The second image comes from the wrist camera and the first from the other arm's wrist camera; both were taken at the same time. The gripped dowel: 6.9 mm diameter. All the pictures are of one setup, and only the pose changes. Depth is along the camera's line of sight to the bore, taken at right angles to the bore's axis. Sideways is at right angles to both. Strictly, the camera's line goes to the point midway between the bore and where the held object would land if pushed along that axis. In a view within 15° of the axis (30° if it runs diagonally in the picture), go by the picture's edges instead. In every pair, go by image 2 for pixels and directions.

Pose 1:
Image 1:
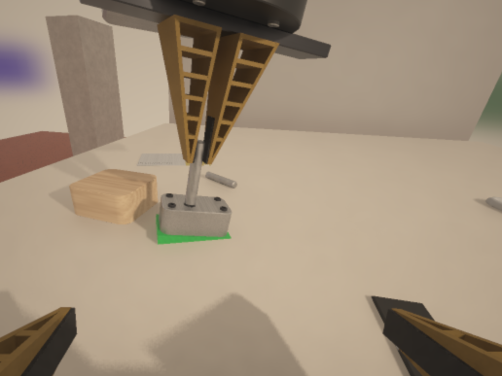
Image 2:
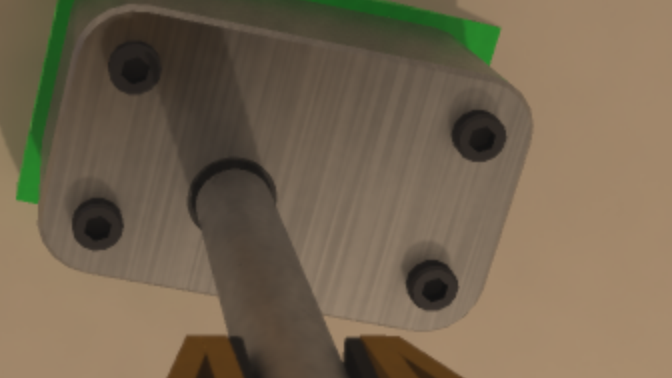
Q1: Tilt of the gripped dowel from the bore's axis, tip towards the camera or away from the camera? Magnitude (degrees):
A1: 0 degrees

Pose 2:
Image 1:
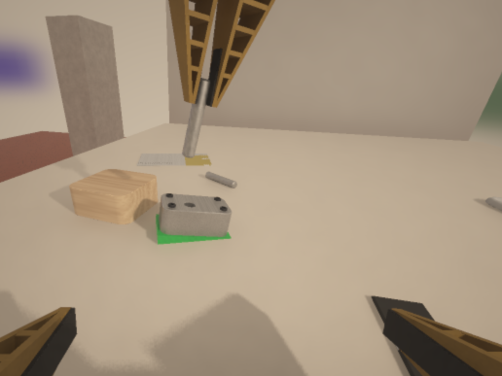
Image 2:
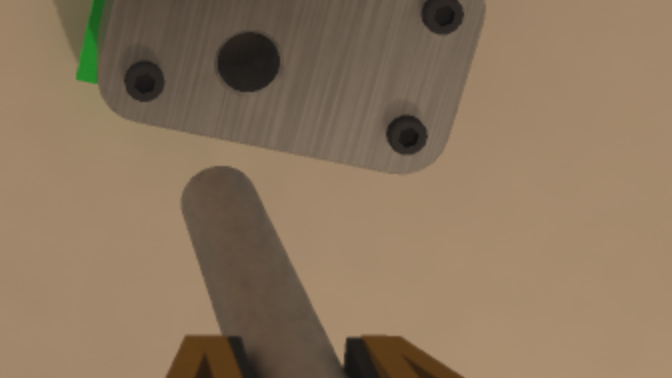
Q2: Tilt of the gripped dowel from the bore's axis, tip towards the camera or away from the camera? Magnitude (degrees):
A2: 3 degrees towards

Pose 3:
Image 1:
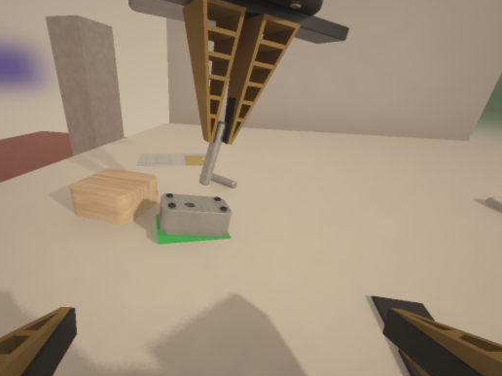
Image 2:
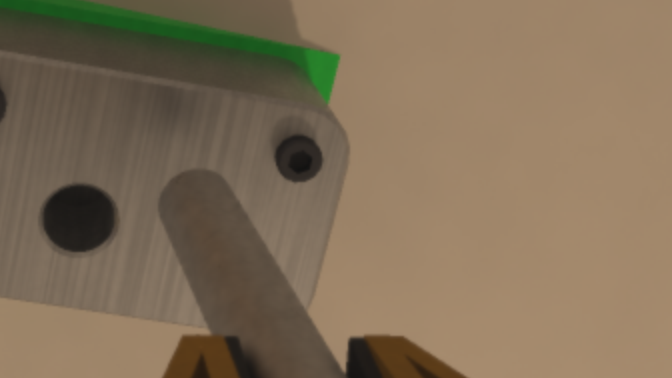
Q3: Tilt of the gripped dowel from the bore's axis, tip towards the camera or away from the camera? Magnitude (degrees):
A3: 1 degree towards

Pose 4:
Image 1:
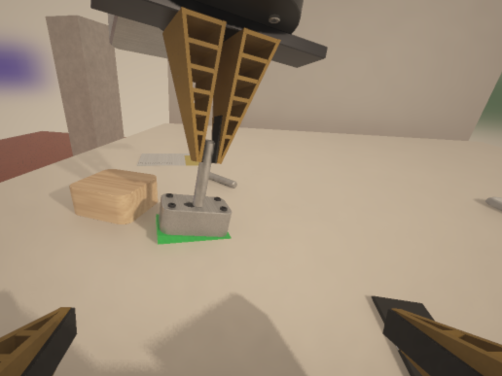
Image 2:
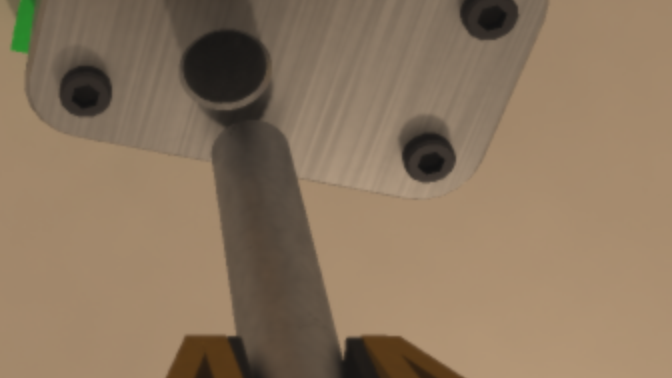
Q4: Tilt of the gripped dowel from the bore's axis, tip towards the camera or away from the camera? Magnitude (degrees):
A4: 0 degrees
